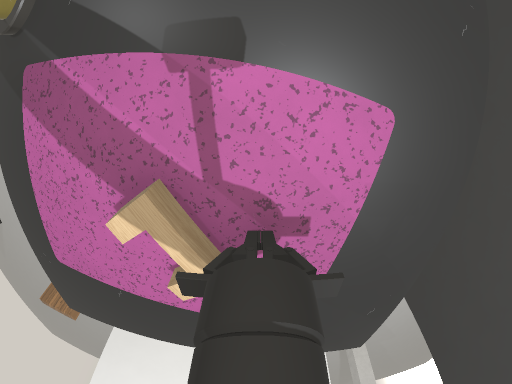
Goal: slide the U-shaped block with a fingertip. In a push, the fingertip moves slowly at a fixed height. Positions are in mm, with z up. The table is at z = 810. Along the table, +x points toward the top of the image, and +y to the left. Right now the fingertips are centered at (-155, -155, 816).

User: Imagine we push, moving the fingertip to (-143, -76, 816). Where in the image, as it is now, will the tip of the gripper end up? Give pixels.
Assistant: (173, 221)

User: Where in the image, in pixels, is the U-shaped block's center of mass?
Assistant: (174, 245)

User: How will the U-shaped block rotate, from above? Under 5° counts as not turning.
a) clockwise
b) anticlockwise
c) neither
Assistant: b

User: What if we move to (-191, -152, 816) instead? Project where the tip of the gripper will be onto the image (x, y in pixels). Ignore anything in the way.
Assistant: (256, 263)

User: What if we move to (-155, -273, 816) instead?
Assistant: (379, 231)
